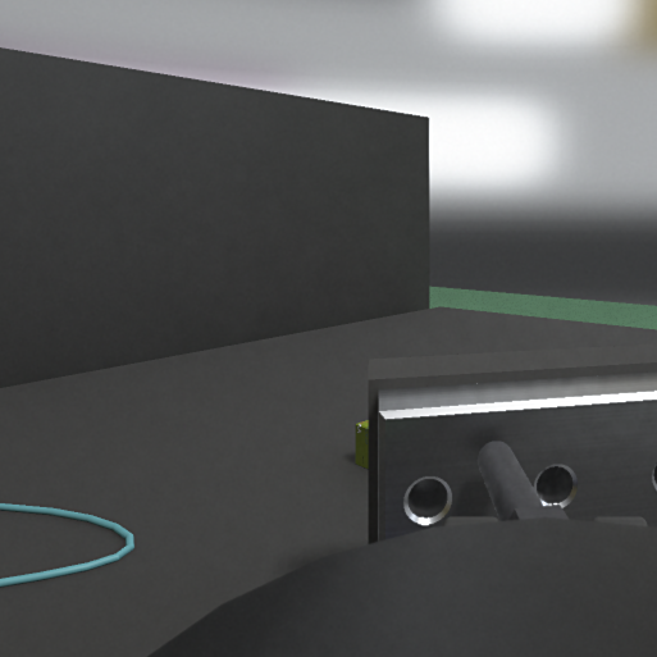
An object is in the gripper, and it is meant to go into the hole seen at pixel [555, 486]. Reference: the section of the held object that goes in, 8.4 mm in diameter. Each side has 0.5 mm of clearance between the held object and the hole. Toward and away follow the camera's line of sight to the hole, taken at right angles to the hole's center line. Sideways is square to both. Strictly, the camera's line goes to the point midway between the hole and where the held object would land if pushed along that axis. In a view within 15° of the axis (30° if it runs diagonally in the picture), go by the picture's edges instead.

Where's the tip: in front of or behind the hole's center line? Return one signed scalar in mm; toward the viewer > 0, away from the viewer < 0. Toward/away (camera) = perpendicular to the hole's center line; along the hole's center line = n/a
17.4
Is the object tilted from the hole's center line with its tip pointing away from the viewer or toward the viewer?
Away
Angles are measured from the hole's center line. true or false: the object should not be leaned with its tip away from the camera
true
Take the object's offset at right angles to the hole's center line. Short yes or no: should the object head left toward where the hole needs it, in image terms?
No
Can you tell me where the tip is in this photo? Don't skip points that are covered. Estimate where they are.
(495, 459)
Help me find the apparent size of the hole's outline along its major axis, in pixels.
39 px
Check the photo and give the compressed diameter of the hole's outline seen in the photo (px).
35 px
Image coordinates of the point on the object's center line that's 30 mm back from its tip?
(520, 511)
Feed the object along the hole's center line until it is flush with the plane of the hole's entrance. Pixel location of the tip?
(490, 449)
